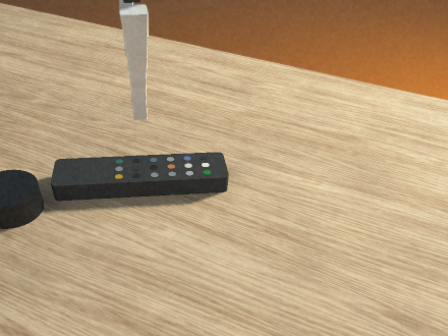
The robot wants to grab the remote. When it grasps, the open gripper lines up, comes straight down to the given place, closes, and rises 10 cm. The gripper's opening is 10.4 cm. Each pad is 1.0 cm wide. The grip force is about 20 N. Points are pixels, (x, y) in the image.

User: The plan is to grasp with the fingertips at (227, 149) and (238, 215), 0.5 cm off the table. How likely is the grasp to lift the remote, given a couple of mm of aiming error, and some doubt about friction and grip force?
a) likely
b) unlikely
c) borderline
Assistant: b
